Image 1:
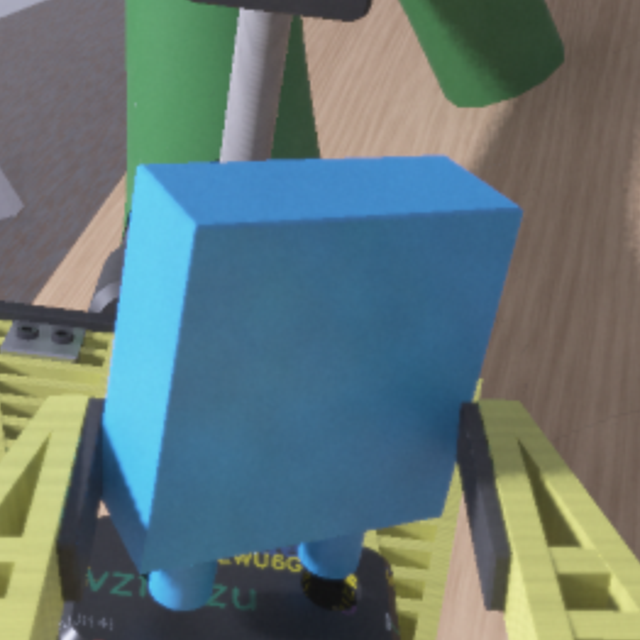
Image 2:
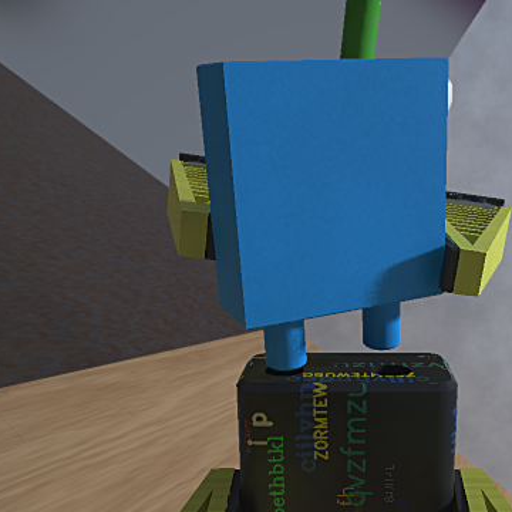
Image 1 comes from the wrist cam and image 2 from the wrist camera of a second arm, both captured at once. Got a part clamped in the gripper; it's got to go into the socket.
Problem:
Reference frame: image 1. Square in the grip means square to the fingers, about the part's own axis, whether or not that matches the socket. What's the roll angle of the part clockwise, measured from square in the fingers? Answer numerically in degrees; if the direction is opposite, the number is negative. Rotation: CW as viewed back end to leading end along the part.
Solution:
-27

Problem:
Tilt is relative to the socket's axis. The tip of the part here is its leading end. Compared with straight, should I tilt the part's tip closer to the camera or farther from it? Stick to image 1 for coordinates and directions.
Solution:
Farther from the camera.

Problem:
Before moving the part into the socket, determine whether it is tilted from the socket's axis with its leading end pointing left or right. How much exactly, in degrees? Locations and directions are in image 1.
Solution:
1 degree left

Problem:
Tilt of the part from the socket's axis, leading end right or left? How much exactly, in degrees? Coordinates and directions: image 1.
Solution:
1 degree left

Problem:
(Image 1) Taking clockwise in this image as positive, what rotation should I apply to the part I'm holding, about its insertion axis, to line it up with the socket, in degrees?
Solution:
+26°

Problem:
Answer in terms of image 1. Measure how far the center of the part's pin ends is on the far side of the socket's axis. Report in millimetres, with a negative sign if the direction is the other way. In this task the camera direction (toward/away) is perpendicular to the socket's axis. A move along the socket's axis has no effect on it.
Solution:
-2.3

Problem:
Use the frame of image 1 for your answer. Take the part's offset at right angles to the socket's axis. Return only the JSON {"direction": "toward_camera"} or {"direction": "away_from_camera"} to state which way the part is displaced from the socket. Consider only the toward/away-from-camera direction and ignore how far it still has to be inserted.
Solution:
{"direction": "toward_camera"}
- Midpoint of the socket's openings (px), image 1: (250, 576)
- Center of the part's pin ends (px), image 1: (256, 575)
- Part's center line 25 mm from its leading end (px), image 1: (288, 414)
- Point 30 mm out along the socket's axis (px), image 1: (281, 399)
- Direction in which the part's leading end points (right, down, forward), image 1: [-0.15, 0.92, 0.37]
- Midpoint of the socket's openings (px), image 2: (337, 370)
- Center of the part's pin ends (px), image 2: (335, 354)
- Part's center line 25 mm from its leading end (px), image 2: (330, 233)
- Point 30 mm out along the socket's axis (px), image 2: (336, 221)
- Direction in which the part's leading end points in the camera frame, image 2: [0.03, 0.93, 0.36]
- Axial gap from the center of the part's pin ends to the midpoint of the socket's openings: 2.8 mm
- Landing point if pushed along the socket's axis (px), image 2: (335, 366)
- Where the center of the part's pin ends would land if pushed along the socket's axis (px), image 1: (253, 590)

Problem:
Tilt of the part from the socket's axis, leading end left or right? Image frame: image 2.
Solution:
Right

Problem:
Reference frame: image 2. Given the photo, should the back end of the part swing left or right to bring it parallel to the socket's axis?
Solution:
Right
